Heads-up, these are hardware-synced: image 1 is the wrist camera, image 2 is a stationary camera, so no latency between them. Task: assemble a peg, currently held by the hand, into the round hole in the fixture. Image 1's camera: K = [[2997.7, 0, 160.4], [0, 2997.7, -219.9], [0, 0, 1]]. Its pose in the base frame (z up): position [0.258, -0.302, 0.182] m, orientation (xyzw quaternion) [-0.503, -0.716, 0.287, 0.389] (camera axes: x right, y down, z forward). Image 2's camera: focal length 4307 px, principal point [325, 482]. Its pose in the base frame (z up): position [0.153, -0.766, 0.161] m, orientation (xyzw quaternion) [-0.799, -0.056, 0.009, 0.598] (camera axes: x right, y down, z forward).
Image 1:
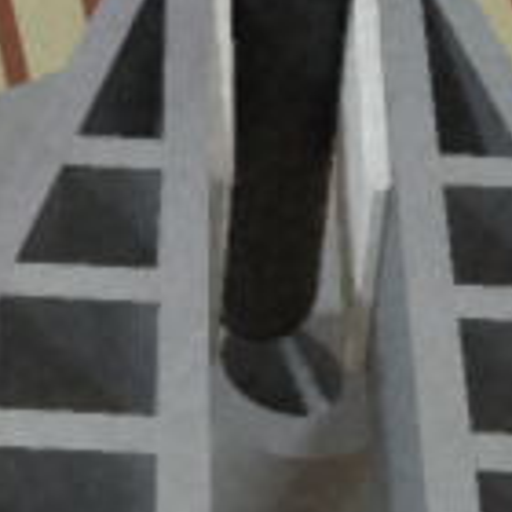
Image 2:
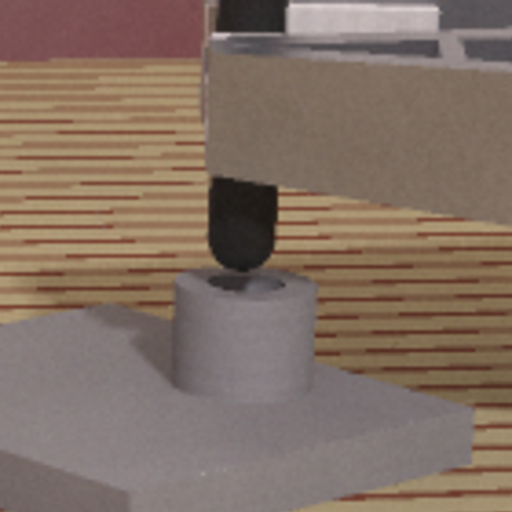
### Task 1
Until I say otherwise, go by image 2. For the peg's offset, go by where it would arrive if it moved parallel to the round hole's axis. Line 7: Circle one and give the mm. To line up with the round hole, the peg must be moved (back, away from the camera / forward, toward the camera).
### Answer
Back, away from the camera, 2.6 mm
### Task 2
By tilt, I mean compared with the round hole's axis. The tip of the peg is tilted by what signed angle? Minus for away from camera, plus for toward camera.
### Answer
-12°
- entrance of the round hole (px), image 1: [282, 367]
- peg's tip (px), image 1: [257, 326]
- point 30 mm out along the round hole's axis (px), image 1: [417, 39]
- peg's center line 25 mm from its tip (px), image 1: [284, 37]
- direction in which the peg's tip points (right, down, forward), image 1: [-0.05, 0.84, 0.53]
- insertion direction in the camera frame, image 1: [-0.27, 0.80, 0.53]
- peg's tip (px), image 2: [240, 267]
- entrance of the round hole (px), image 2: [246, 282]
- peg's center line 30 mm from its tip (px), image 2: [251, 28]
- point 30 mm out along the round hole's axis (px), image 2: [258, 28]
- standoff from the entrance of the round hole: 0.0024 m
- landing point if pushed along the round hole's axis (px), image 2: [239, 287]
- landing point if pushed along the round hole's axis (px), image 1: [247, 350]
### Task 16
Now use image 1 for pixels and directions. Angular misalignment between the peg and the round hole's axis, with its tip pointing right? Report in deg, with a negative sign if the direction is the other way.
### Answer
12
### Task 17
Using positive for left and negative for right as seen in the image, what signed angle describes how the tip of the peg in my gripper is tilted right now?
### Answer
-12°
